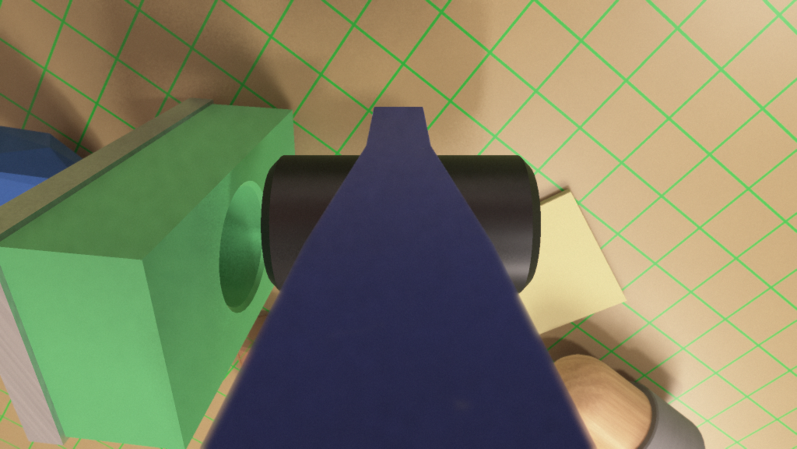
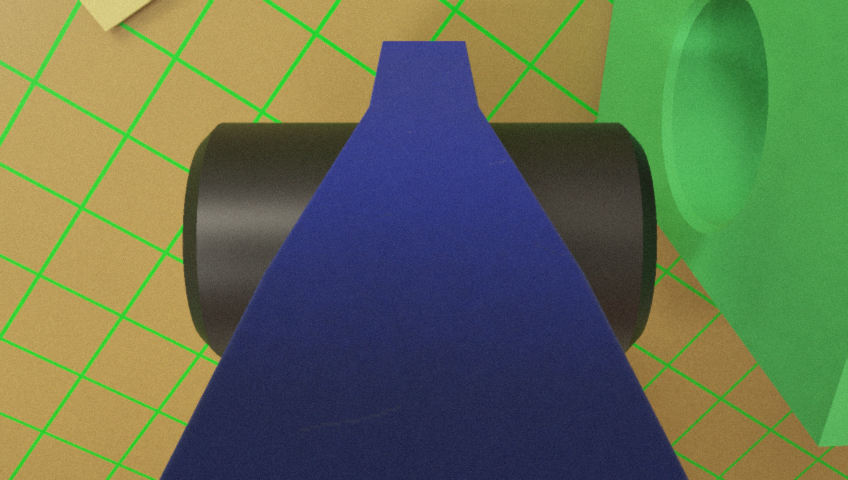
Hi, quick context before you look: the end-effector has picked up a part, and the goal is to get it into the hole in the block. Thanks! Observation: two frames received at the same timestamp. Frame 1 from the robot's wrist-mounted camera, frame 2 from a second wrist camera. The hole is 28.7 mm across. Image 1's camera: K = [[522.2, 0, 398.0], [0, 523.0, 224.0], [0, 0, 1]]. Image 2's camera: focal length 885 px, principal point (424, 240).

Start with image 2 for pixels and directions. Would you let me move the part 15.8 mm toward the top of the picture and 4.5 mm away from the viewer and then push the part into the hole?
No. Tilt the part's tail end 6° toward the viewer, pivoting on its tip. Then make that move, and slide it straight in.
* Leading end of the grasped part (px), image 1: (276, 224)
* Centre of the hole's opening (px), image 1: (246, 246)
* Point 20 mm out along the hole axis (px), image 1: (330, 254)
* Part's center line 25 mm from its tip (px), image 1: (398, 224)
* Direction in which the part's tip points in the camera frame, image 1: [-1.00, 0.00, 0.00]
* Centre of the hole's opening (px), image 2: (707, 110)
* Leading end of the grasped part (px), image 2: (630, 240)
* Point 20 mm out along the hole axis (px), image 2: (551, 110)
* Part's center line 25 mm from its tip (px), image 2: (423, 240)
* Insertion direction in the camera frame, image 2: [0.99, -0.01, 0.11]
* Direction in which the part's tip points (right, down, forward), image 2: [1.00, 0.00, 0.00]
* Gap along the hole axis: 11.3 mm
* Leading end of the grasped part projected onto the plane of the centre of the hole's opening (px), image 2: (720, 239)
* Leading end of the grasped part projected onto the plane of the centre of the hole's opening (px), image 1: (222, 219)
